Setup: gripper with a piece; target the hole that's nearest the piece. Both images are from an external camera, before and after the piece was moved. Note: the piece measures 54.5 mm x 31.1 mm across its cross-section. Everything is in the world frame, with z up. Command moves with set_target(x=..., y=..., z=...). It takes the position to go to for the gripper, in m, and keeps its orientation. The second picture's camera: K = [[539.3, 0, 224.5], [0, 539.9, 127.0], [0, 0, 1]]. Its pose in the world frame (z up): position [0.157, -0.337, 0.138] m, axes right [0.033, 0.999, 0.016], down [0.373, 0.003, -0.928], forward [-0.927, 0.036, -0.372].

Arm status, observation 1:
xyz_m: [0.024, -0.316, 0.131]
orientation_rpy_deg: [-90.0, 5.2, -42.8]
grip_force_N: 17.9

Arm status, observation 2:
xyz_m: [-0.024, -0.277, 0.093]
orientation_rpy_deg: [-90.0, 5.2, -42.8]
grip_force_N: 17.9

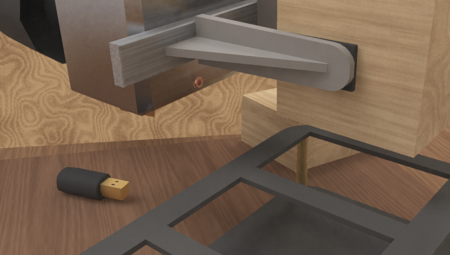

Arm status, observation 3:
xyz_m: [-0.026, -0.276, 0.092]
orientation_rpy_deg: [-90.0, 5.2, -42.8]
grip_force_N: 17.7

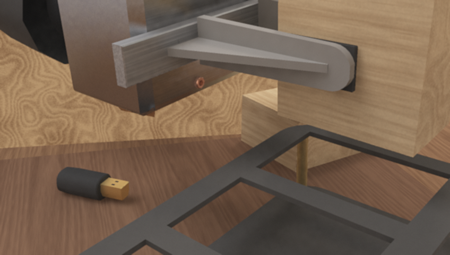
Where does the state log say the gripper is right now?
[-0.026, -0.276, 0.092]
